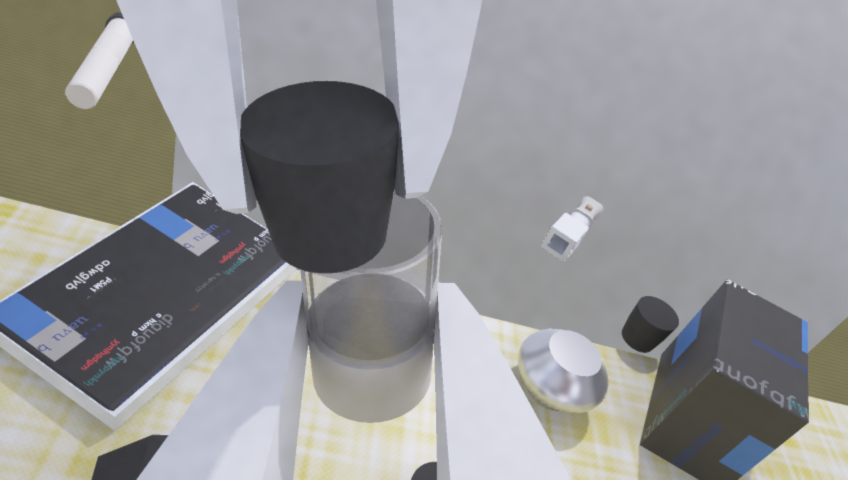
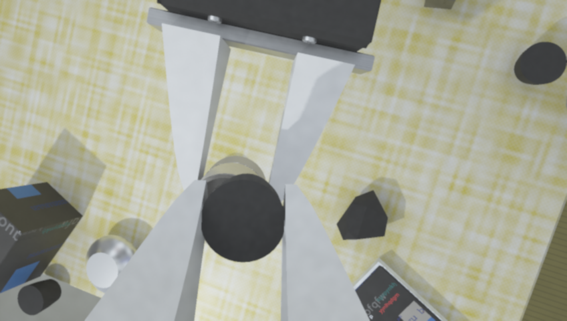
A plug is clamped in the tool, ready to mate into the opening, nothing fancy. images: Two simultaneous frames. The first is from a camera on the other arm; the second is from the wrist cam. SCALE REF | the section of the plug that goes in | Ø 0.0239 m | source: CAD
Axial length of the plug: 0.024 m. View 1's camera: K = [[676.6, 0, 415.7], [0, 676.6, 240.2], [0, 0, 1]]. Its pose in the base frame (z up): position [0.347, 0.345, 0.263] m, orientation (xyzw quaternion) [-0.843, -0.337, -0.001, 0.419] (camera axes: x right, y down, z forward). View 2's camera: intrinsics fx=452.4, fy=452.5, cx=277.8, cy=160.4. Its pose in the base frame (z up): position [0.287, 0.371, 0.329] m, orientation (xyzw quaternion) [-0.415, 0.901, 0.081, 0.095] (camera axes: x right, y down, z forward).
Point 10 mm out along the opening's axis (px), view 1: (368, 181)
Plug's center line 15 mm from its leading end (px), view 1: (323, 166)
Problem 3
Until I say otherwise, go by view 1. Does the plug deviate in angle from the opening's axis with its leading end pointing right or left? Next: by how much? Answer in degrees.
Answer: 1 degree right
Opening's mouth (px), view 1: (369, 224)
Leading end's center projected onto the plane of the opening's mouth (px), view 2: (247, 200)
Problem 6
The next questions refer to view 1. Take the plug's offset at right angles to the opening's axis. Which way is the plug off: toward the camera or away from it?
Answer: Toward the camera, 4.9 mm.
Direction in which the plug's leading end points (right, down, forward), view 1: [-0.01, 0.75, 0.66]
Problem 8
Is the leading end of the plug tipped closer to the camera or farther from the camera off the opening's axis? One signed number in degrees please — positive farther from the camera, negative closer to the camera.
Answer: 0
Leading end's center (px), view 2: (246, 202)
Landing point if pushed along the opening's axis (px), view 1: (330, 242)
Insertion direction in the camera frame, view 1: [-0.03, 0.75, 0.66]
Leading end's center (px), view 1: (330, 234)
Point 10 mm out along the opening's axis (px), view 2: (221, 219)
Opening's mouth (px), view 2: (225, 211)
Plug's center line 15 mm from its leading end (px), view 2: (244, 213)
